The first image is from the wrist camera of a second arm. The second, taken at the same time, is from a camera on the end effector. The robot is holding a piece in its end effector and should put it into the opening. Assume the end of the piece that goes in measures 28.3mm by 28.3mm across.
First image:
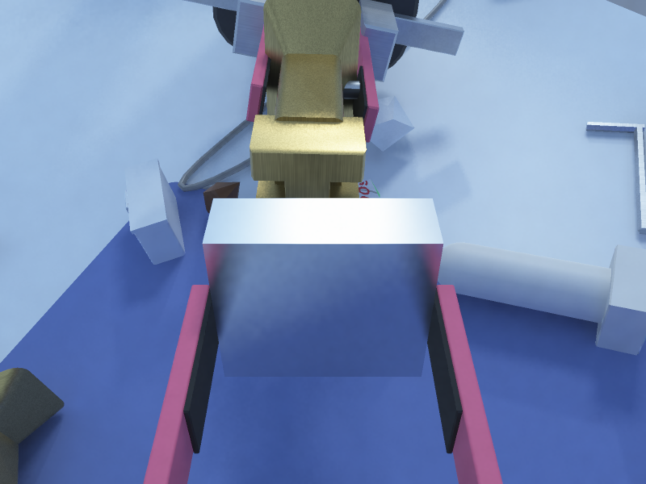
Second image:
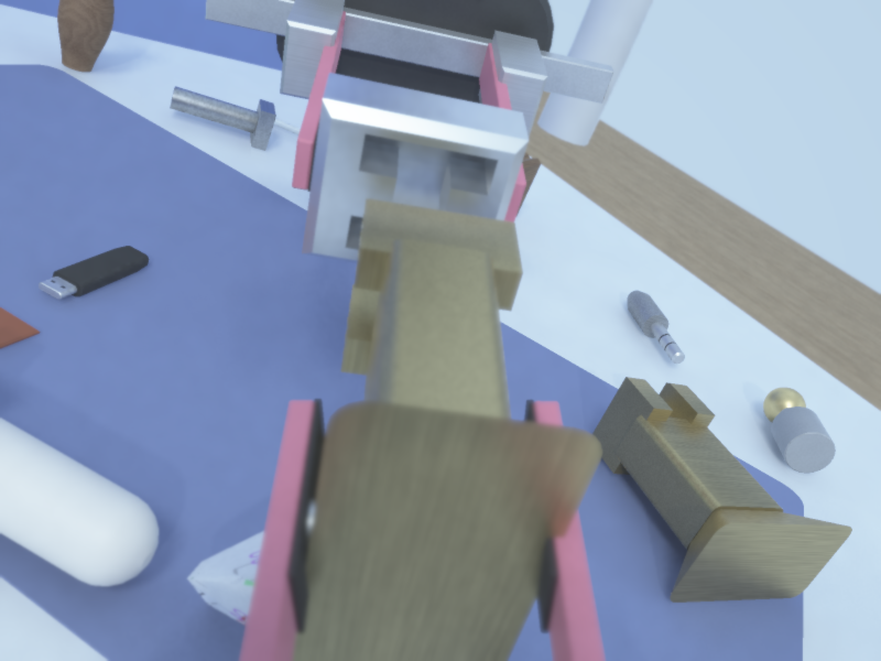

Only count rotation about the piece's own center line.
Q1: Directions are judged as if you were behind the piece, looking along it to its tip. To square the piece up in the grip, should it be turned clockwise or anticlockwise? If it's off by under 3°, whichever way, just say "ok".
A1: Anticlockwise
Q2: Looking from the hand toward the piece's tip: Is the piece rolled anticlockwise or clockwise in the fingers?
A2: Clockwise
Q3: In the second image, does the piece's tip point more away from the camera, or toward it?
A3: Away
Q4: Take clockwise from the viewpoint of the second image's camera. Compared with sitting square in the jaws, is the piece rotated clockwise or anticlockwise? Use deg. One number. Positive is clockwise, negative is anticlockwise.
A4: 10.1
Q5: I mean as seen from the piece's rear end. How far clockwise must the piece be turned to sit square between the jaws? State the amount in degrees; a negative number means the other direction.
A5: -10.1
